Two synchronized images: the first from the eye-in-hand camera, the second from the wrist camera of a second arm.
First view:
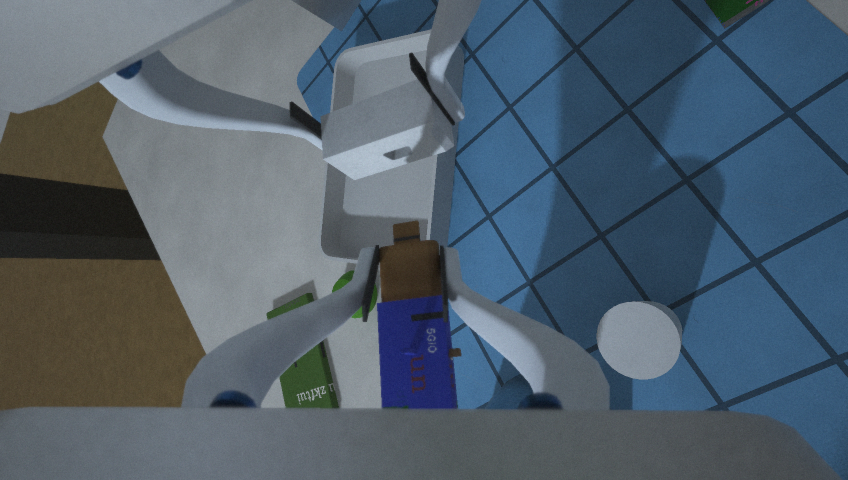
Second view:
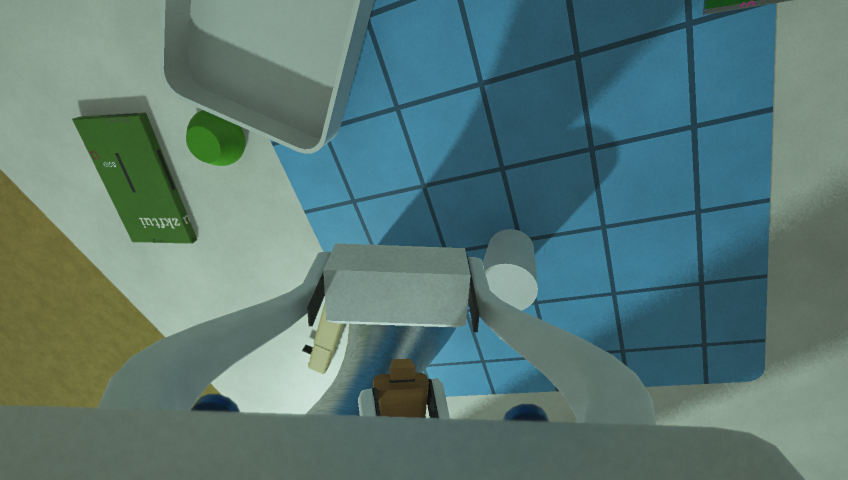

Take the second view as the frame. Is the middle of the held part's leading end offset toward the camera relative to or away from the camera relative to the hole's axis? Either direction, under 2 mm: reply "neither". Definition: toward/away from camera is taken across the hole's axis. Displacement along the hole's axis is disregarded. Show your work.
The second view: leading end at (402,363), hole at (410,316)
The first view: leading end at (407,224), hole at (399,153)
Let g be the gap along the axis, d the offset away from the second view's camera, and s the offset to the right in the second view
s ≈ -1.9 mm
In the second view it looks 13.3 mm out along the axis: 0.84 g - 0.55 d - 0.01 s = 13.3
In the first view it looks 19.1 mm out along the axis: 0.88 g + 0.44 d - 0.18 s = 19.1
Solving: g = 18.9 mm, d = 4.8 mm
So: Away
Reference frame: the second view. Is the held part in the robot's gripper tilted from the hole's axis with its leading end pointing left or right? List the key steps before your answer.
Leading end at (402,363)
10 mm back along its center line: (400,391)
If it were straight, that would be at (401,390)
The difference has a component of 1.2 px left
At about 3.4 px/mm, that's 1.2 / 3.4 = 0.4 mm
Its rear end leans asin(0.4 / 10) = 2° that way, so its leading end points right
So: Right
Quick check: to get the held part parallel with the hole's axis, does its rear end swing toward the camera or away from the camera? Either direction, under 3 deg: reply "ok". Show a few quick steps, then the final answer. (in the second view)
Leading end at (402,363)
10 mm back along its center line: (400,391)
If it were straight, that would be at (401,390)
The difference has a component of 0.4 px toward the camera
At about 2.41 px/mm, that's 0.4 / 2.41 = 0.2 mm
Its rear end leans asin(0.2 / 10) = 1° that way, so its leading end points away from the camera
So: ok
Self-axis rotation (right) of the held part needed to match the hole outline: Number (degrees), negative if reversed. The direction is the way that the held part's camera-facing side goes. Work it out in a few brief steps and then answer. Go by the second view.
Across its leading end, its midline runs from (389,363) to (414,362)
Matched to the hole, that would run from (389,362) to (414,364)
So it's rolled about 9° right
So: -9
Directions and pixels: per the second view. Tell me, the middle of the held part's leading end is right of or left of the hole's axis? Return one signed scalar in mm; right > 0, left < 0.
-1.9
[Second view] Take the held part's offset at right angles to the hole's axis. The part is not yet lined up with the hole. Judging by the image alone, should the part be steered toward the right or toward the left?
Toward the right
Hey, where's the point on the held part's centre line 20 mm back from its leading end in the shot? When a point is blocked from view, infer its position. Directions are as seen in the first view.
(412,296)
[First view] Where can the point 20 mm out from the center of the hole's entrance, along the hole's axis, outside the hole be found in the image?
(406,221)
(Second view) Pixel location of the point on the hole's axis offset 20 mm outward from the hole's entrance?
(408,377)
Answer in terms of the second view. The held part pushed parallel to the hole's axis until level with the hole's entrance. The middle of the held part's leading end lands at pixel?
(403,306)
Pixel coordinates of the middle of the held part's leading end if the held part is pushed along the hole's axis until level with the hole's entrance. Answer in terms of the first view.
(400,162)
